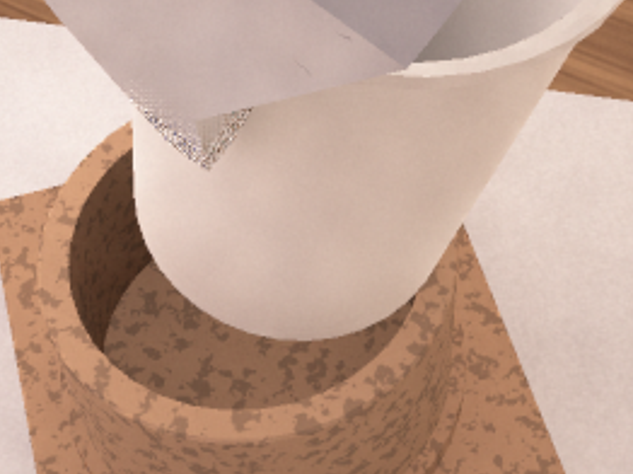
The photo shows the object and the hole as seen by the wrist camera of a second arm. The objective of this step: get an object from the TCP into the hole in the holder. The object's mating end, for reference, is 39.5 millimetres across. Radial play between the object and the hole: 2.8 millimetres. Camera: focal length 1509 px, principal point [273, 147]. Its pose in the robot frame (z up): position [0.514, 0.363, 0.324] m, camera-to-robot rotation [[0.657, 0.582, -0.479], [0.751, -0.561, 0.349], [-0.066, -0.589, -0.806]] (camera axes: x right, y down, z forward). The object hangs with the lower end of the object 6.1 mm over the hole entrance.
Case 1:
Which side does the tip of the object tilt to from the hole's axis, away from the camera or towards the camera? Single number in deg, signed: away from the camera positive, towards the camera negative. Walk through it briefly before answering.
Tip at [293, 191]
20 mm back along its center line: [315, 111]
If it were straight, that would be at [283, 91]
The difference has a component of 21.5 px towards the camera
At about 6.99 px/mm, that's 21.5 / 6.99 = 3.1 mm
Its tail end leans asin(3.1 / 20) = 9° that way, so its tip points away from the camera
Answer: +9
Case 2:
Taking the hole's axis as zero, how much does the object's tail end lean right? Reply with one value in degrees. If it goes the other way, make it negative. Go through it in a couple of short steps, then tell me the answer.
Tip at [293, 191]
20 mm back along its center line: [315, 111]
If it were straight, that would be at [283, 91]
The difference has a component of 28.2 px right
At about 8.84 px/mm, that's 28.2 / 8.84 = 3.2 mm
Its tail end leans asin(3.2 / 20) = 9° that way, so its tip points left
Answer: +9
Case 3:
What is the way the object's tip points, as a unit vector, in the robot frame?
[-0.22, -0.04, -0.98]
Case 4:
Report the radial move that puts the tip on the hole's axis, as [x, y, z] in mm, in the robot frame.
[-1.1, -7.6, 0.0]
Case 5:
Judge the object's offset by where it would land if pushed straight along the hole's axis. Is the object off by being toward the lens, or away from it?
Away from the lens, 3.5 mm.
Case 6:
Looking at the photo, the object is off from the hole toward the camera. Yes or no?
No
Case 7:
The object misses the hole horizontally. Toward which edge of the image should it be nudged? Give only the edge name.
left
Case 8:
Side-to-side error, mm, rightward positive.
6.8 mm
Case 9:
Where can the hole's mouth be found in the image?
[245, 248]
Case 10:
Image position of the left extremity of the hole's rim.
[68, 269]
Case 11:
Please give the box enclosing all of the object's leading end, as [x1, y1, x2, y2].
[135, 55, 449, 340]
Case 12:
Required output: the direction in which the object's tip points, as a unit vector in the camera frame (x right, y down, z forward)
[-0.11, 0.47, 0.88]
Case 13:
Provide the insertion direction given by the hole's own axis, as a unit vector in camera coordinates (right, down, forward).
[0.07, 0.59, 0.81]
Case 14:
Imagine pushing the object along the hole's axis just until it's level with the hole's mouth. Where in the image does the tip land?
[296, 218]
